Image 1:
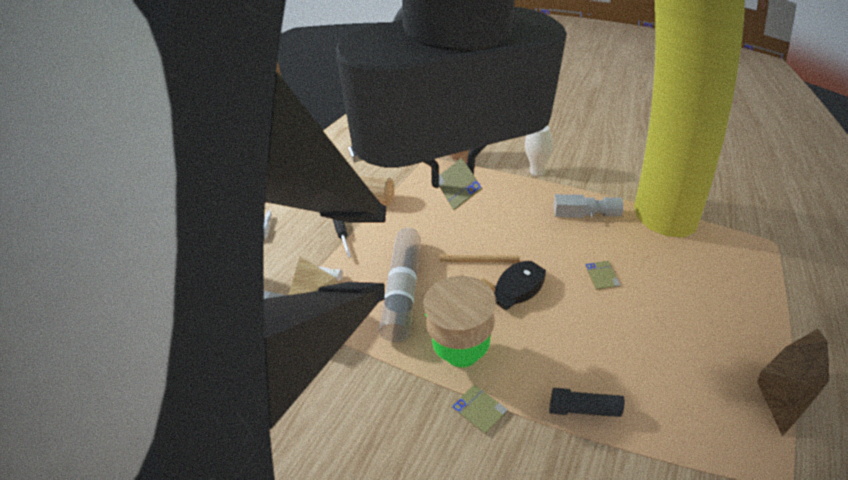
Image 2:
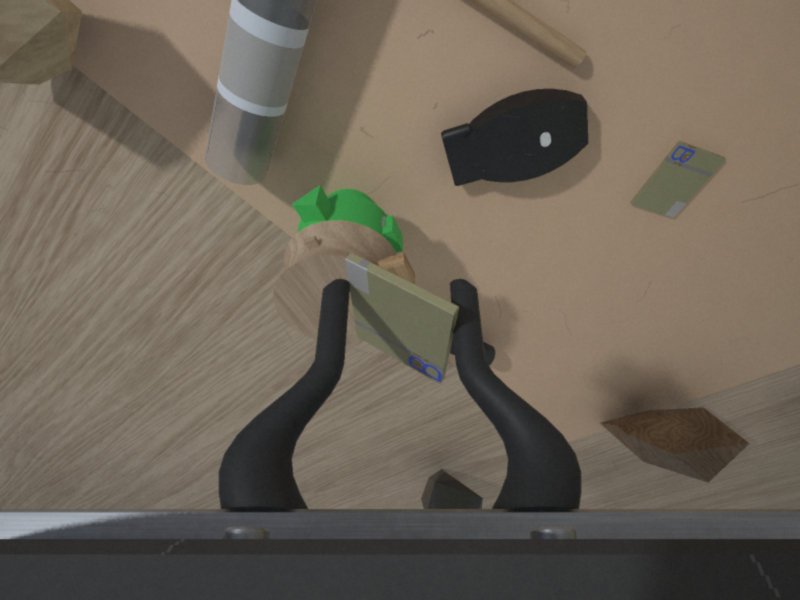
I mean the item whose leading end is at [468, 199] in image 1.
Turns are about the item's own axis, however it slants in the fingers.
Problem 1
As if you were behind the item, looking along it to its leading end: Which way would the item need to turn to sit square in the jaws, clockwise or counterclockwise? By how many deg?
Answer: counterclockwise, 32°

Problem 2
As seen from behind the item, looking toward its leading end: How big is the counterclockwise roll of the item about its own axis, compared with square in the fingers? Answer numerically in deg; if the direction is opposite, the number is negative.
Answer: -32
